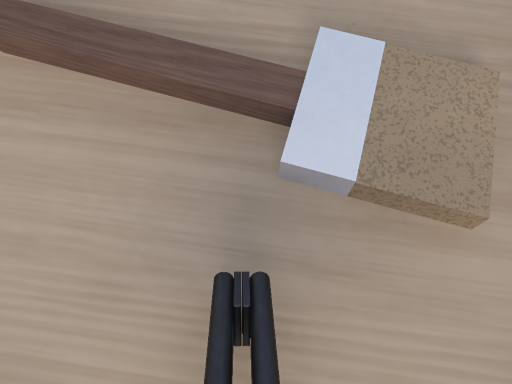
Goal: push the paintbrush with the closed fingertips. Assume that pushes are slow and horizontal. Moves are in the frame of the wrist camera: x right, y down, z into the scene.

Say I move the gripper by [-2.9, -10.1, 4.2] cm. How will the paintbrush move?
It slides, and turns clockwise by about 20° (seen from above).
